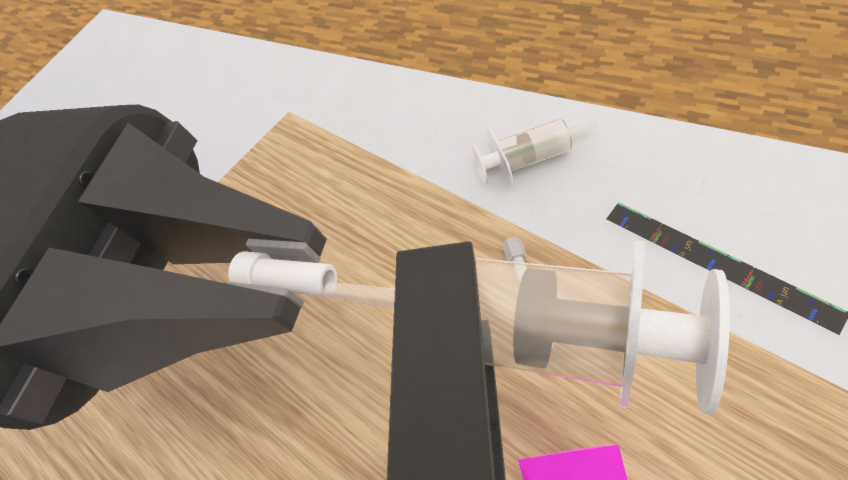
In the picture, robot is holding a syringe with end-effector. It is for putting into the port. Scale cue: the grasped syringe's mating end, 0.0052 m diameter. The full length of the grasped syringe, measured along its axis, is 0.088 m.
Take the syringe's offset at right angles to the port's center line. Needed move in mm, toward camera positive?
-2.0 mm
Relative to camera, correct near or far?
Far
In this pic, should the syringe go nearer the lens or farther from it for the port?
Farther
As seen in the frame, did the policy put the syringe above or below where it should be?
Below
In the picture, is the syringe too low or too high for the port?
It's too low in the picture.
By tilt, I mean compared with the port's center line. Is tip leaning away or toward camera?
toward
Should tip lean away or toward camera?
away
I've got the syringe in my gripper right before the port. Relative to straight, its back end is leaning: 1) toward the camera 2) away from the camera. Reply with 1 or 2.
2
